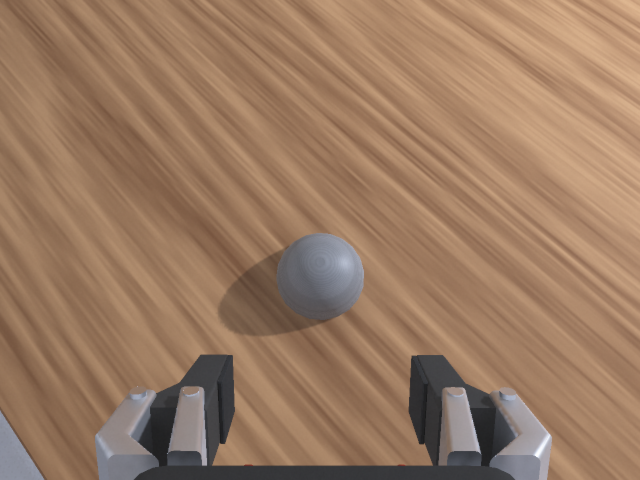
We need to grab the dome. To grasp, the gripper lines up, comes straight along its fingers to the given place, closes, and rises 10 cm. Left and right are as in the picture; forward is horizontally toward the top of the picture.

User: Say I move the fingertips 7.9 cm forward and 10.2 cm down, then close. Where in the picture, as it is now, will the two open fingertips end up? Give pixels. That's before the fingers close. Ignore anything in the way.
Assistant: (269, 266) and (370, 266)

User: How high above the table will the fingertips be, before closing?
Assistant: 1.2 cm

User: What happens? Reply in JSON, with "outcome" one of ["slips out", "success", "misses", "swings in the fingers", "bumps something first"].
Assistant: {"outcome": "success"}

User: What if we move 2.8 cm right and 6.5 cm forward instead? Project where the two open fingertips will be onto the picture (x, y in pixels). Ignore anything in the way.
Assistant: (313, 215) and (466, 216)

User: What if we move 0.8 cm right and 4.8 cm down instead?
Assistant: (269, 395) and (408, 395)
